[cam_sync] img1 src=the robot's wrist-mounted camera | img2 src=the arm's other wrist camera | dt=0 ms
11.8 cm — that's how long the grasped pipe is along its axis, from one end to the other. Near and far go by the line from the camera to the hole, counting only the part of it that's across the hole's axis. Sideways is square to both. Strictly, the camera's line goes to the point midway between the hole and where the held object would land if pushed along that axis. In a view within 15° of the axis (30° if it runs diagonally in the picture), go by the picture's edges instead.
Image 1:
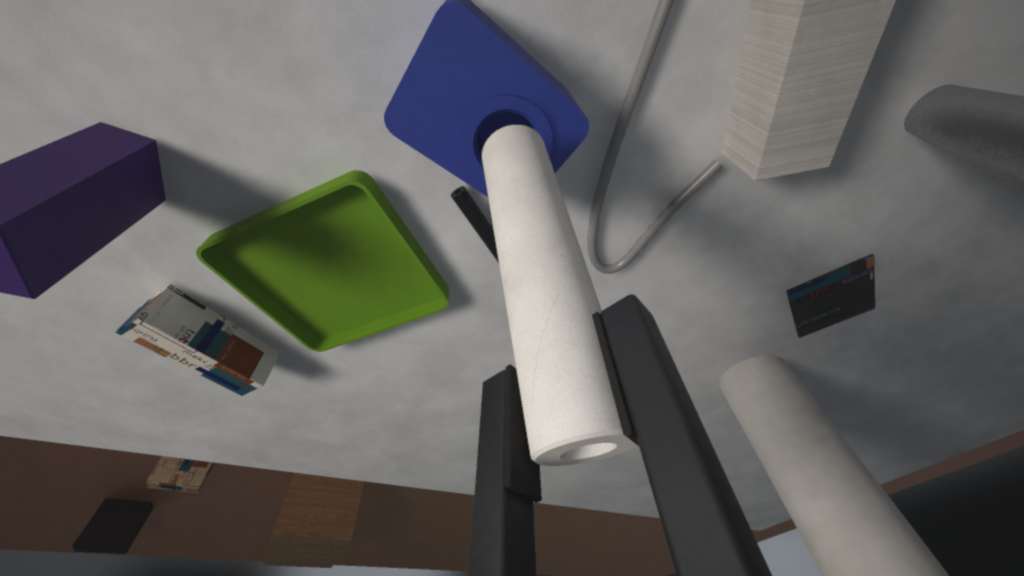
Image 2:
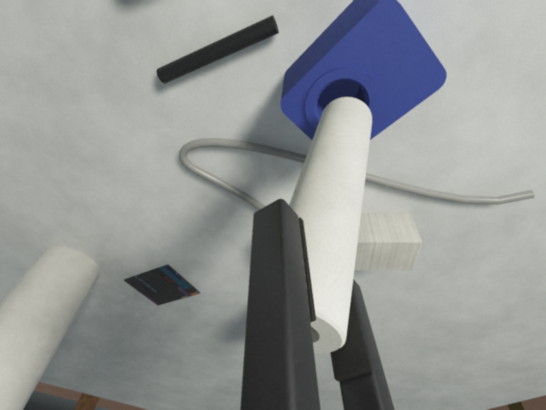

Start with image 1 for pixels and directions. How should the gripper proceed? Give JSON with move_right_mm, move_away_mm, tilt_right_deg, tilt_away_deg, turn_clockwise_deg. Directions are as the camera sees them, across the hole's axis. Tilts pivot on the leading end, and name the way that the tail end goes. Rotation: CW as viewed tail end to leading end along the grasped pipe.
{"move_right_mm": -2.1, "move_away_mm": 1.1, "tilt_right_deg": -3, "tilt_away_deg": -13, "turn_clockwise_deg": 0}
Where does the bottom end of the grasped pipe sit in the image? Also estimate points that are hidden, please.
[513, 155]
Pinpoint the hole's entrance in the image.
[507, 145]
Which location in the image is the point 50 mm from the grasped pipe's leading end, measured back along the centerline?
[535, 240]
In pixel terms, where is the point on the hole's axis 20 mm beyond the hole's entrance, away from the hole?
[510, 163]
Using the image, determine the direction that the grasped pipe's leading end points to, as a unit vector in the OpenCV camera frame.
[-0.14, -0.79, 0.59]
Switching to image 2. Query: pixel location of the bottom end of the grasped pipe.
[346, 121]
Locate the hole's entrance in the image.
[341, 105]
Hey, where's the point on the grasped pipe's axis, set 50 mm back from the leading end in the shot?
[332, 177]
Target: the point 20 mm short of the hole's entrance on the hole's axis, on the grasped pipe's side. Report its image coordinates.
[345, 121]
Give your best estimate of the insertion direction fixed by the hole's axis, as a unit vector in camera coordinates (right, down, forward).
[0.07, -0.65, 0.76]
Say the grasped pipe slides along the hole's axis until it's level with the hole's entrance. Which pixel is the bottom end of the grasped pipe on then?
[343, 109]
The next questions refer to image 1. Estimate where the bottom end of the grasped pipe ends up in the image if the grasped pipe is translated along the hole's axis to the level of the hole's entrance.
[511, 142]
